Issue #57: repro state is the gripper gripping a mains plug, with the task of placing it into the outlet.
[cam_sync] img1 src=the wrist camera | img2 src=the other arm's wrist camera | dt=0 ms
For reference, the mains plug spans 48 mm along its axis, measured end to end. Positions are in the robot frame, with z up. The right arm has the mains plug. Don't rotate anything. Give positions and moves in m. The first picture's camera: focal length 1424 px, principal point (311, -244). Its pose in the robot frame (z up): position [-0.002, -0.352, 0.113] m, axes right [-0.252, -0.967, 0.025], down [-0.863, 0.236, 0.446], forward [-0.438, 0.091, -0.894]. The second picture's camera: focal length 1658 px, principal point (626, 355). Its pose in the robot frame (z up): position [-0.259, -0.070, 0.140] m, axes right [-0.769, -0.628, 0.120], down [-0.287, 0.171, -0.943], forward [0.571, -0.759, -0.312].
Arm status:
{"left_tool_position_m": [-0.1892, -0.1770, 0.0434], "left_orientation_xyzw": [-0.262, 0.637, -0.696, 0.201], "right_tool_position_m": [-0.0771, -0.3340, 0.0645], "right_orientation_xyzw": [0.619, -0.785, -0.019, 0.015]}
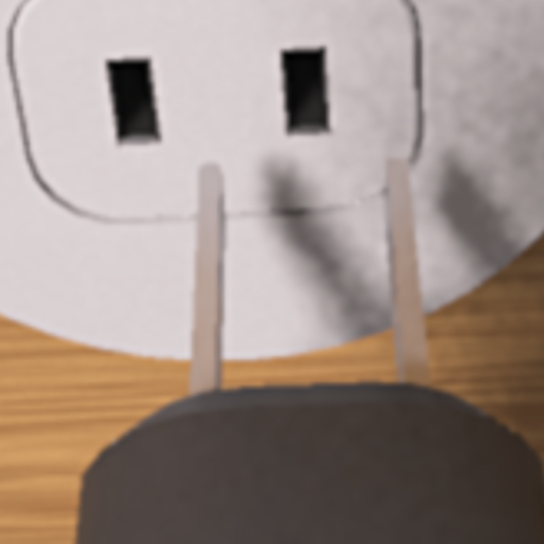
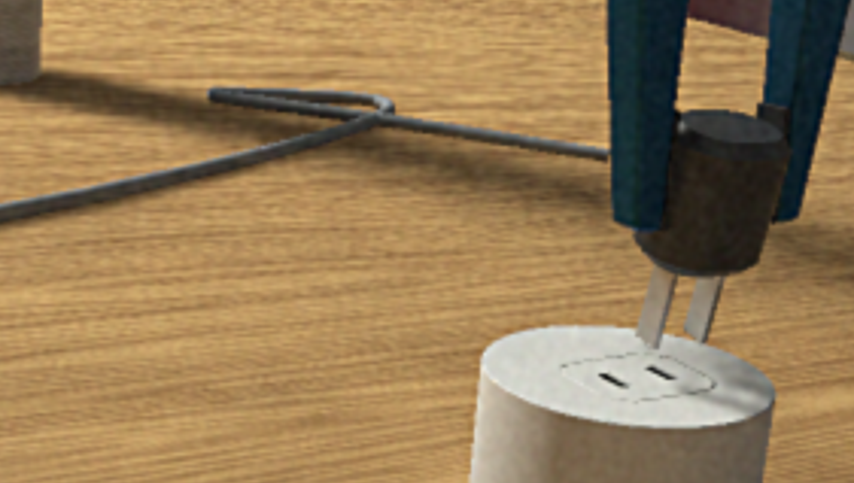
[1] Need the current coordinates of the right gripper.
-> [-0.0771, -0.3340, 0.0645]
